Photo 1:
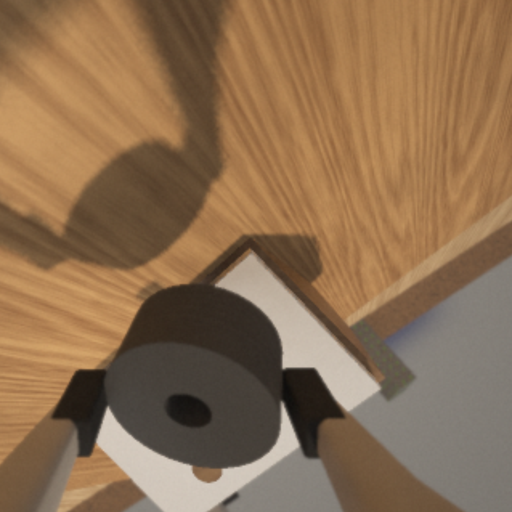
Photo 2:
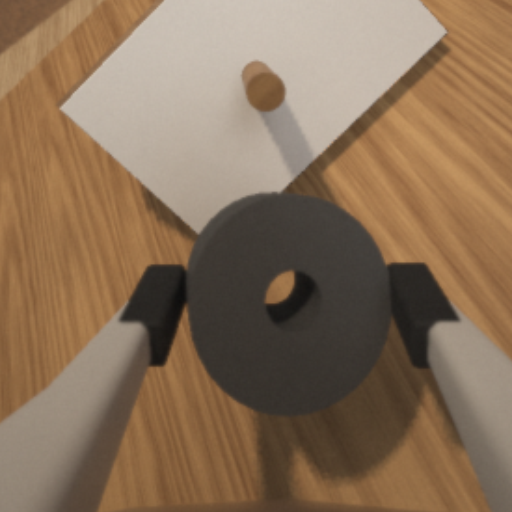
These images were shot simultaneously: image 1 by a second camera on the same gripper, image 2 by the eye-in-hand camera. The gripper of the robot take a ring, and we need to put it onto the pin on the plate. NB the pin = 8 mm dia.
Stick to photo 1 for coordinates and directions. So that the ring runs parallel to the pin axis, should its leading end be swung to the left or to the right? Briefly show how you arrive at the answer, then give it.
Leading end at x=204, y=344
10 mm back along its center line: x=195, y=378
If it were straight, that would be at x=201, y=366
The difference has a component of 4.4 px to the left
At about 4.9 px/mm, that's 4.4 / 4.9 = 0.9 mm
Its rear end leans asin(0.9 / 10) = 5° that way, so its leading end points to the right
Final answer: Left

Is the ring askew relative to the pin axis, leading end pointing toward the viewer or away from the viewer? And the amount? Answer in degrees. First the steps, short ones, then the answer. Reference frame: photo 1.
If it were straight, the ring would be seen about 26° from end-on
It's seen about 45° from end-on
Its rear end leans 45 - 26 = 19° away from the viewer, so its leading end points toward the viewer
Final answer: 19° toward

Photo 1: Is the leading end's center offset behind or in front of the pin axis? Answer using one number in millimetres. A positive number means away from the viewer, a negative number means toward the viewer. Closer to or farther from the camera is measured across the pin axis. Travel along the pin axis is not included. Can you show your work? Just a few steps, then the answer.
Leading end at x=204, y=344, pin at x=207, y=469
Gap along the axis ≈ 5.9 mm
Pushed straight on, it lands at x=206, y=333
Its miss has a component of 133.6 px toward the viewer
Scale that way ≈ 3.63 px/mm
Offset = 133.6 / 3.63 = 36.8 mm
Final answer: -36.8
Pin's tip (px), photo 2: x=266, y=92
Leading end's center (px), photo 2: x=271, y=279
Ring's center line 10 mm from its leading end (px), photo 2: x=282, y=290
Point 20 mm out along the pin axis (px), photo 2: x=276, y=109
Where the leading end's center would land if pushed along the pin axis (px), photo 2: x=269, y=264
